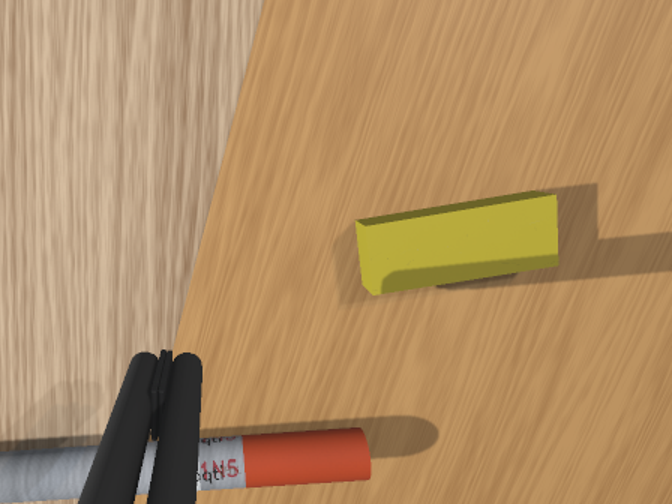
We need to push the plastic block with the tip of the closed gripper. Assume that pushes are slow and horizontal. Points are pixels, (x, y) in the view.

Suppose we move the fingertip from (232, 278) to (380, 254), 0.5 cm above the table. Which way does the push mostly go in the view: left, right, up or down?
right

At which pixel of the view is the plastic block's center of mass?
(453, 242)

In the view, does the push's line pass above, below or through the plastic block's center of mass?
Through it

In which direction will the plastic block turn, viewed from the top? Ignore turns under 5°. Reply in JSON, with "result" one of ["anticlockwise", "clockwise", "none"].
{"result": "none"}
